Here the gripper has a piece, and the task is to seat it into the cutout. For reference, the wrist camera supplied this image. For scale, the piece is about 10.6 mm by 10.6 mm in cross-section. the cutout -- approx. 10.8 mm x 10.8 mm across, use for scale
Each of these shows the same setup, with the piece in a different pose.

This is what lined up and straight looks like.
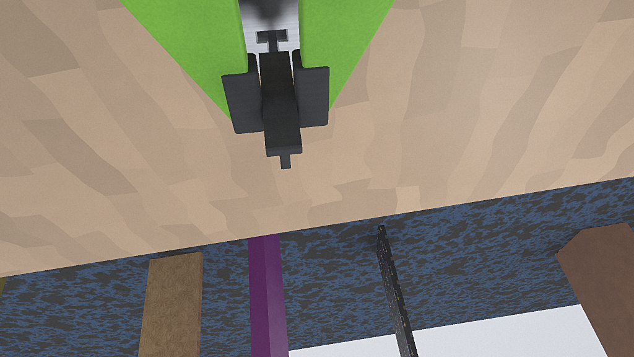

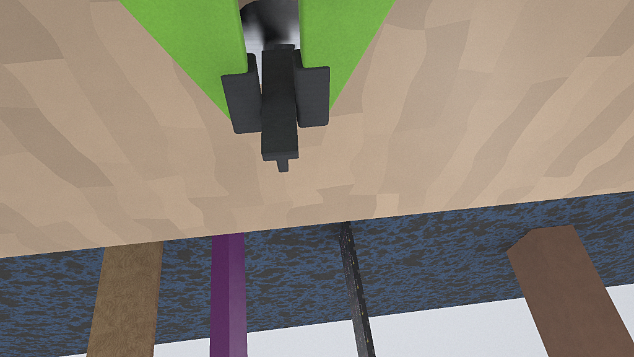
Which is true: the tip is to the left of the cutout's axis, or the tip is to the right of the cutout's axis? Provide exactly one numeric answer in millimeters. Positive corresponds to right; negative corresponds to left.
0
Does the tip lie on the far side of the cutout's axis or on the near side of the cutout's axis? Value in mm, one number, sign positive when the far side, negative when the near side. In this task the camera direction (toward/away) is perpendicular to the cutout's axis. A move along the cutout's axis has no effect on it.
-2
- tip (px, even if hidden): (278,59)
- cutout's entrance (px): (279,57)

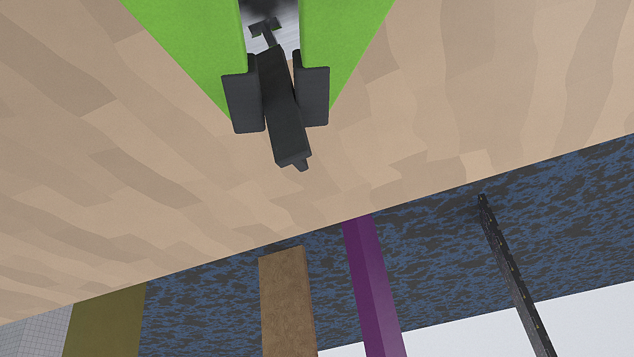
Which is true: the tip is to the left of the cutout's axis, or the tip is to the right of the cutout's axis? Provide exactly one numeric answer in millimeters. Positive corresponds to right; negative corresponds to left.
1
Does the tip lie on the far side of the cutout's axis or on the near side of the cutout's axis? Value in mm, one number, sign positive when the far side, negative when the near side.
2
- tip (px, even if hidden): (271,58)
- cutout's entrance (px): (267,35)

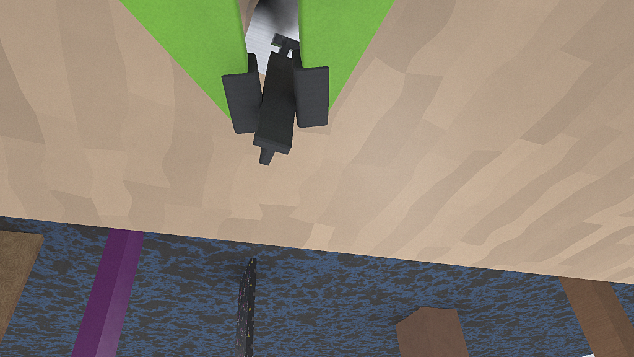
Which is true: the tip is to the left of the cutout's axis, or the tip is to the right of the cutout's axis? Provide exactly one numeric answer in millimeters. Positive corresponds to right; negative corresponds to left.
-1
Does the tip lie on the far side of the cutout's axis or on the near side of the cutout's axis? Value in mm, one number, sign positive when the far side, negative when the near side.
-1
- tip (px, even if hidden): (281,66)
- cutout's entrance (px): (284,51)

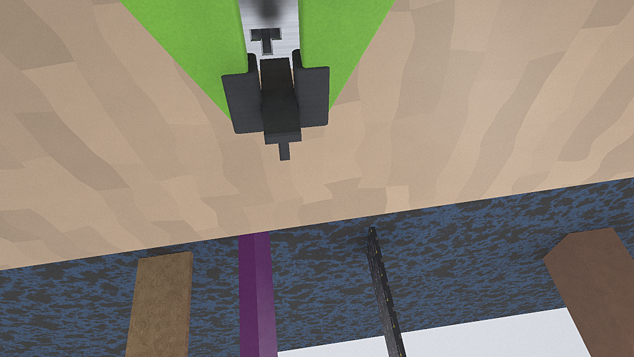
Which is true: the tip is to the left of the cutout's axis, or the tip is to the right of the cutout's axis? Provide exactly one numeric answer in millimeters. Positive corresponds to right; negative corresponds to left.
2
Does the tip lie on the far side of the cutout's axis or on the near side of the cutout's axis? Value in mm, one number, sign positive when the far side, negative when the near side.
2
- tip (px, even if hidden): (275,70)
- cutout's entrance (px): (266,42)

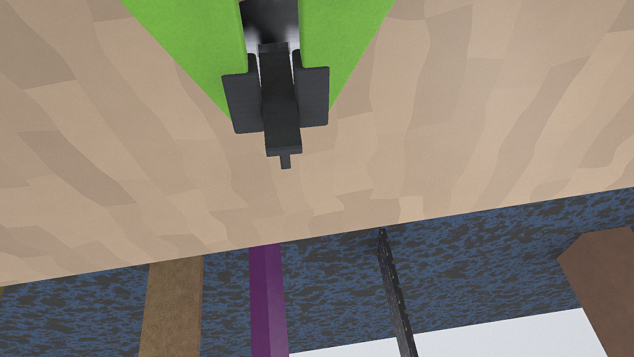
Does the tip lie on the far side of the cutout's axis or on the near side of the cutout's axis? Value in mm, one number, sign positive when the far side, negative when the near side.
0
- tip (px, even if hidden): (274,62)
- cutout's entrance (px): (274,57)

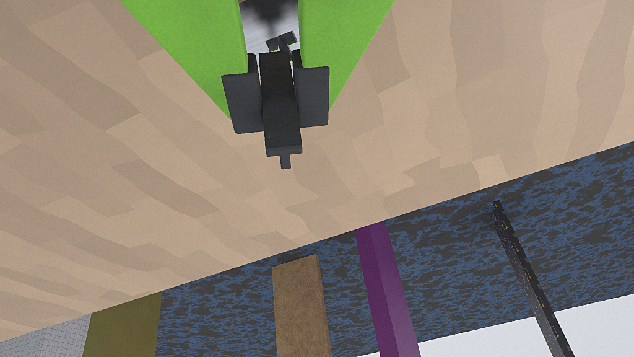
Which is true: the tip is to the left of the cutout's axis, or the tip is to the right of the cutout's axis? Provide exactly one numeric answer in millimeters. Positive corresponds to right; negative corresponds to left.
-4
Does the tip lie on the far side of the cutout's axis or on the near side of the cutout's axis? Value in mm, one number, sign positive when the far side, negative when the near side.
-2
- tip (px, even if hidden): (274,62)
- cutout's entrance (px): (283,49)

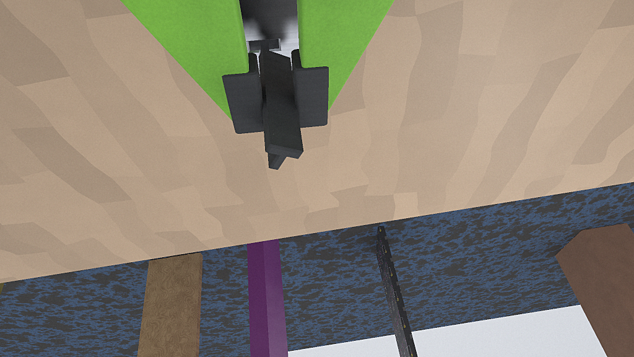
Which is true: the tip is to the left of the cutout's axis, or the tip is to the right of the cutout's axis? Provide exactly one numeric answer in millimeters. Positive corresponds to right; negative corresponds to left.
2
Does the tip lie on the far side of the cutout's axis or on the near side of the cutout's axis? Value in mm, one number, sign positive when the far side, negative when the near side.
0
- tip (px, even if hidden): (270,63)
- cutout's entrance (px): (265,53)
